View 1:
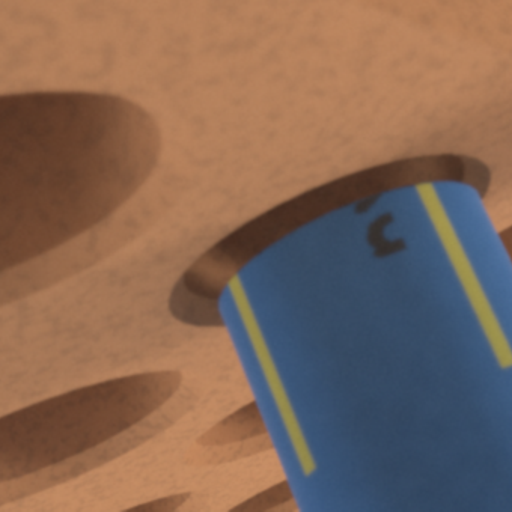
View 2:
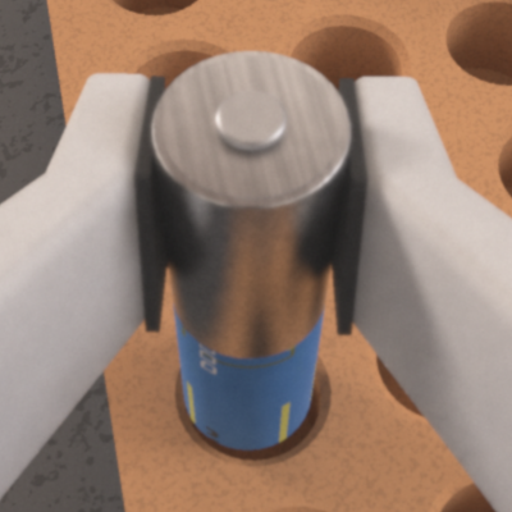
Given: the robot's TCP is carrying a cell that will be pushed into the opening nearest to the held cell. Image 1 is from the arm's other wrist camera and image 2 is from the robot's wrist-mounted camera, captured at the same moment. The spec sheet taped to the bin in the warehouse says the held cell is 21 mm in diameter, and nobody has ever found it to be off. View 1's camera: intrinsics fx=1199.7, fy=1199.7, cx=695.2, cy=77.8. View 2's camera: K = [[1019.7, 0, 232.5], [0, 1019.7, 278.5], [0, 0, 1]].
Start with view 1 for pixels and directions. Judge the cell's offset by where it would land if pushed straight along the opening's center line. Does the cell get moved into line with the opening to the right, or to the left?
left
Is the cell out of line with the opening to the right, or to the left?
right
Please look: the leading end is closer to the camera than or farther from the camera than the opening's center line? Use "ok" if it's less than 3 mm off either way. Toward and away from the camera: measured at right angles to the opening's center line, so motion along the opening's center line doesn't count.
ok
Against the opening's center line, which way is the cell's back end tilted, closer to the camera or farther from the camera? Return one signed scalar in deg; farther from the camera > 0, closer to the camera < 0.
0
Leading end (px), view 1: (353, 249)
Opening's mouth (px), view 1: (339, 243)
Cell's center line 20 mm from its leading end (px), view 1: (459, 486)
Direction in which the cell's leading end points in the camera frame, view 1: [-0.48, -0.82, 0.32]
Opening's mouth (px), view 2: (253, 391)
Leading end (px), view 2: (247, 390)
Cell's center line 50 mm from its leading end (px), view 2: (249, 226)
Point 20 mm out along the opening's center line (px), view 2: (254, 338)
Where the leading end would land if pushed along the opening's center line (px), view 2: (247, 393)
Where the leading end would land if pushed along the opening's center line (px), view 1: (347, 237)
